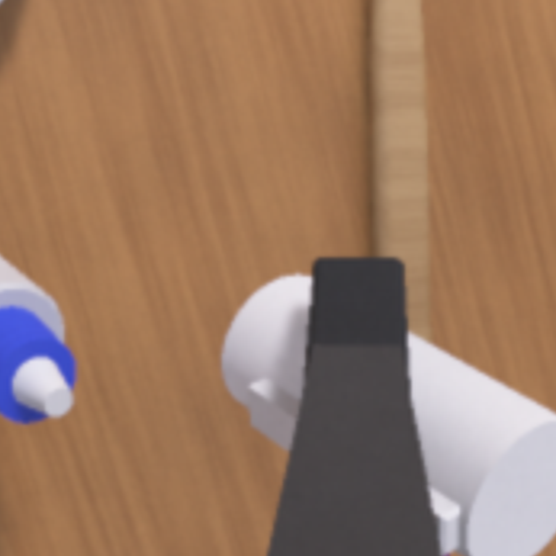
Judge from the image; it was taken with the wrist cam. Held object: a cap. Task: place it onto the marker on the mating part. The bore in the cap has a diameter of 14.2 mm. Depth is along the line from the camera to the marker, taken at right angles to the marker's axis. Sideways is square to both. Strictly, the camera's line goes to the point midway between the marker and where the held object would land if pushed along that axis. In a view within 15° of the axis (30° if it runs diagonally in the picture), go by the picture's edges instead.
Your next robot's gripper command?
Move the cap 22.4 mm down in the image and 8.0 mm closer to the camera. Then push it straight on.
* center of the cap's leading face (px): (279, 341)
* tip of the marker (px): (58, 402)
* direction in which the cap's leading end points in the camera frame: [-0.65, -0.25, 0.72]
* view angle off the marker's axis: 41 deg
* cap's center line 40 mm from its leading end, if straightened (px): (519, 492)
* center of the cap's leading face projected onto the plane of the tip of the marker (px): (202, 291)
